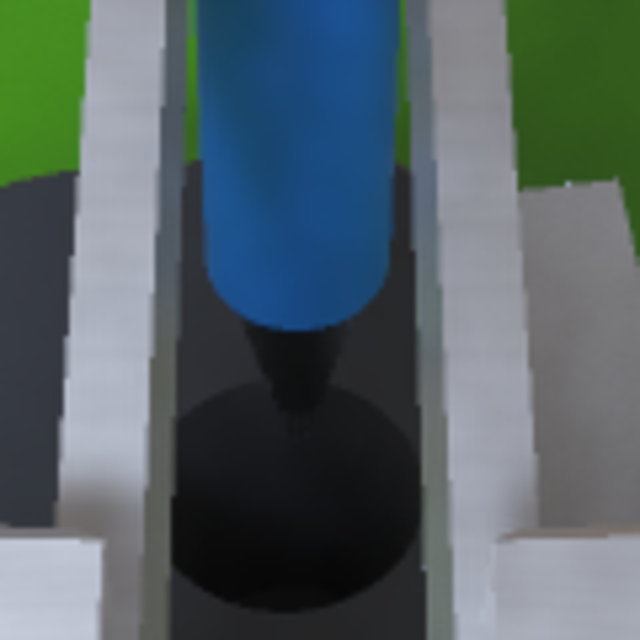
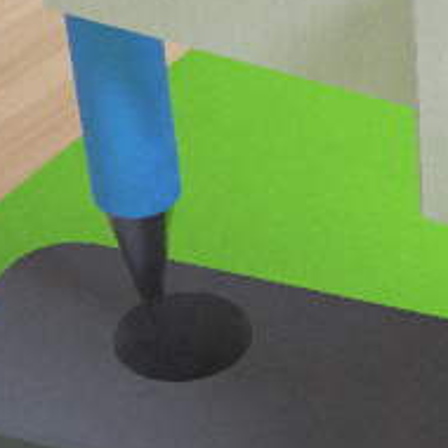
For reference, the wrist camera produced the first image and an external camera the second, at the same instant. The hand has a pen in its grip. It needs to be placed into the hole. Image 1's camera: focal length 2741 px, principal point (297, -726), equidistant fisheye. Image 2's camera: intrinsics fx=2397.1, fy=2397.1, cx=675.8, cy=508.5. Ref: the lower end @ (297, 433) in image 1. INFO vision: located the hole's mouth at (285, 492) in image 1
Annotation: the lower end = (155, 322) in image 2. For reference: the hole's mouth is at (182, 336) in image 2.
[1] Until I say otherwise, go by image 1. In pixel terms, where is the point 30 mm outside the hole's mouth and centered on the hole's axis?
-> (276, 231)

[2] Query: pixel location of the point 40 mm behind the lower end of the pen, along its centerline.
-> (297, 58)

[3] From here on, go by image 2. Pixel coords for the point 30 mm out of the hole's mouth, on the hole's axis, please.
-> (156, 146)

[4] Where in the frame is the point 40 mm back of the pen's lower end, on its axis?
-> (118, 61)

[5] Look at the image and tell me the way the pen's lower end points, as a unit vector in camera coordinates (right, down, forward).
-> [-0.04, 0.72, 0.69]

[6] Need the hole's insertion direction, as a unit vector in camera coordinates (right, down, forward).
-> [-0.04, 0.71, 0.70]

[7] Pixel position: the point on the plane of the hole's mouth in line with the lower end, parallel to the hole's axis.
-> (155, 323)

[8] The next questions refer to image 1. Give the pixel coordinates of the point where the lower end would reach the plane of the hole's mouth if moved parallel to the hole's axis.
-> (297, 434)

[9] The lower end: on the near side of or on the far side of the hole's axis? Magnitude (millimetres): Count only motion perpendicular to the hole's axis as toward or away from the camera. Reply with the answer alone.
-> far side, 4.4 mm

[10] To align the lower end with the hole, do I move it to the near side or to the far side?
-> near side

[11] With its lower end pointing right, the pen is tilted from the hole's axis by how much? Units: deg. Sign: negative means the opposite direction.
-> -1

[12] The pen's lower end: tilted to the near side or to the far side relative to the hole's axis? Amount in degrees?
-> 0 degrees
